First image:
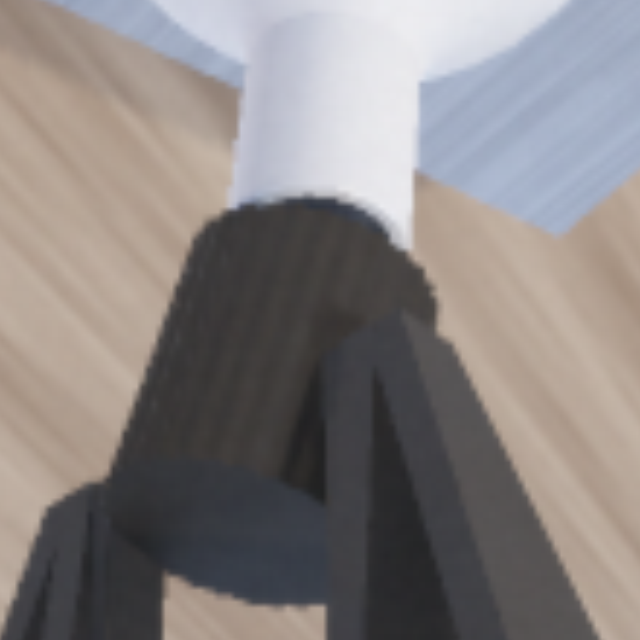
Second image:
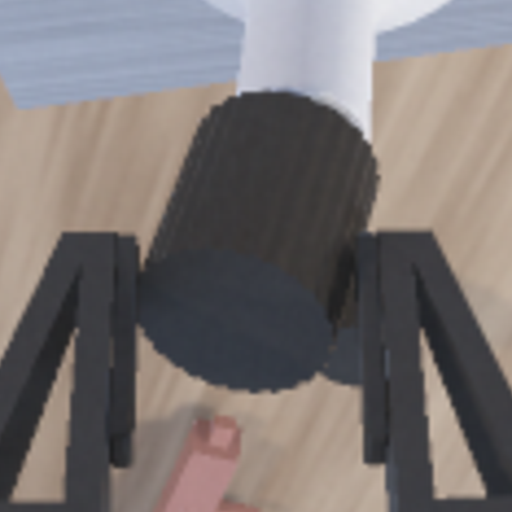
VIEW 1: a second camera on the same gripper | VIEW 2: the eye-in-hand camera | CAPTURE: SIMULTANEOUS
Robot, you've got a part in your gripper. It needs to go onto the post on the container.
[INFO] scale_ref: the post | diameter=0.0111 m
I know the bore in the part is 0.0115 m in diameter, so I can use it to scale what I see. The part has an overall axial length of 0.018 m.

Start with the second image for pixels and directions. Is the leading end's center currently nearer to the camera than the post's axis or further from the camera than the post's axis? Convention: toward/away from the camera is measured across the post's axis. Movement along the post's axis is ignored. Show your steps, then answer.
The second image: leading end at (286, 162), post at (300, 137)
The first image: leading end at (313, 283), post at (316, 244)
Let g be the gap along the axis, d the offset away from the second image's camera, and s the offset to the right in the second image
s ≈ -1.0 mm
In the second image it looks 2.1 mm out along the axis: 0.75 g + 0.66 d = 2.1
In the first image it looks 0.1 mm across the axis (right is positive): 0.68 d + 0.73 s = 0.1
Solving: g = 1.7 mm, d = 1.2 mm
=> further
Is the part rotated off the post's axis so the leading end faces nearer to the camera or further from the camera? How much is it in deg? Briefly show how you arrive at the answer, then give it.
Leading end at (286, 162)
10 mm back along its center line: (256, 250)
If it were straight, that would be at (276, 261)
The difference has a component of 6.9 px nearer to the camera
At about 8.07 px/mm, that's 6.9 / 8.07 = 0.9 mm
Its rear end leans asin(0.9 / 10) = 5° that way, so its leading end points further from the camera
=> further, 5 degrees
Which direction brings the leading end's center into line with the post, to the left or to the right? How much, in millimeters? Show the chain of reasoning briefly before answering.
Leading end at (286, 162), post at (300, 137)
Gap along the axis ≈ 1.9 mm
Pushed straight on, it lands at (287, 145)
Its miss has a component of 12.1 px to the left
Scale that way ≈ 12.32 px/mm
Offset = 12.1 / 12.32 = 1.0 mm
=> right, 1.0 mm
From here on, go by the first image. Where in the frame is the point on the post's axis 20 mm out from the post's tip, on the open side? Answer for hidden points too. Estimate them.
(288, 532)
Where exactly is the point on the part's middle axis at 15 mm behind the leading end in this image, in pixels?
(245, 496)
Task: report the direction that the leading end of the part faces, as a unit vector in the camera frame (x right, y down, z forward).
[0.28, -0.74, 0.61]
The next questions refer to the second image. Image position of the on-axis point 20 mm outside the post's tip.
(282, 341)
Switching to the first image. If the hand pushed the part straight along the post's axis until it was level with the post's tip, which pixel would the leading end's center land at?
(316, 259)
